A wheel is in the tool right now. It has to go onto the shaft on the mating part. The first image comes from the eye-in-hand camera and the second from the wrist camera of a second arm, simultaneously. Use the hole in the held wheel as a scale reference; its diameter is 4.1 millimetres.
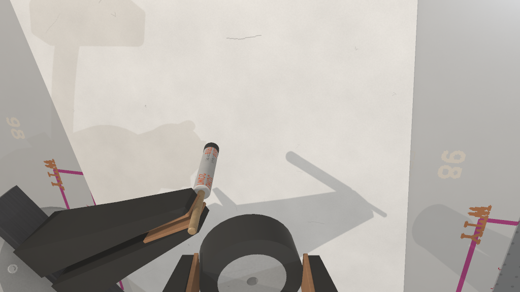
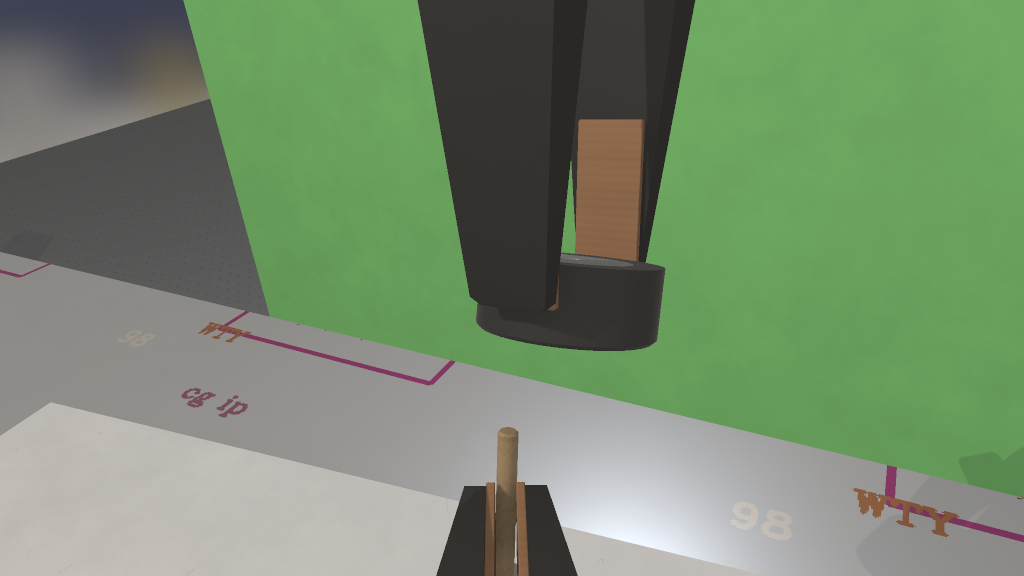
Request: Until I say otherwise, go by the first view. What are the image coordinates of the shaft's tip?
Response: [192, 231]

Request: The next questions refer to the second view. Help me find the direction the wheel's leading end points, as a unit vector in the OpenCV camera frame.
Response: [-0.09, 0.99, 0.12]

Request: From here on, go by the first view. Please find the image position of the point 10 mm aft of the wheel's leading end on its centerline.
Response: [250, 270]

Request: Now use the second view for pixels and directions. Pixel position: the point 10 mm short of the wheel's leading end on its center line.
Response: [570, 284]

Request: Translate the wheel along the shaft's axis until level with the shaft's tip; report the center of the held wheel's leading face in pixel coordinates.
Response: [562, 389]

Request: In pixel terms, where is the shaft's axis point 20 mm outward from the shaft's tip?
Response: [510, 326]

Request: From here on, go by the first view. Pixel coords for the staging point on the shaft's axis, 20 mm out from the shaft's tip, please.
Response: [183, 266]

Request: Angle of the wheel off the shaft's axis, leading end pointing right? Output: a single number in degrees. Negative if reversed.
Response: -8

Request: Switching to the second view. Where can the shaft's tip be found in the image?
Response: [508, 430]

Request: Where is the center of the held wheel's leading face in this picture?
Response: [565, 331]

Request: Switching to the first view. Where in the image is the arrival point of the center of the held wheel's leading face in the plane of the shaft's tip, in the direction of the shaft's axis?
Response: [247, 230]

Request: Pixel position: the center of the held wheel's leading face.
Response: [247, 251]

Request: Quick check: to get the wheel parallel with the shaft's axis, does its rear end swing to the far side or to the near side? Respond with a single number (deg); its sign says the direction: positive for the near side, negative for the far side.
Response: -2

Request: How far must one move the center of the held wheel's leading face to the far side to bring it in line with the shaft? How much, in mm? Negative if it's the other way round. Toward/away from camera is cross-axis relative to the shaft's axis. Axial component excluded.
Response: 4.0

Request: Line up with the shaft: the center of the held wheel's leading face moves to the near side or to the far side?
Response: Far side

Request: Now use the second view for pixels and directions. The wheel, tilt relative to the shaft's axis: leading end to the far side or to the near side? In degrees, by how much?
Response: Near side, 7 deg

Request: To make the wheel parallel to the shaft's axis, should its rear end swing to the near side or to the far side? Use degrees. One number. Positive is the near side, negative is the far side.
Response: 7

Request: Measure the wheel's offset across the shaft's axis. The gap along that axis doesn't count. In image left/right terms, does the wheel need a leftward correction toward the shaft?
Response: Yes

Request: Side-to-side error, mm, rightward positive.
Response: 10.5 mm
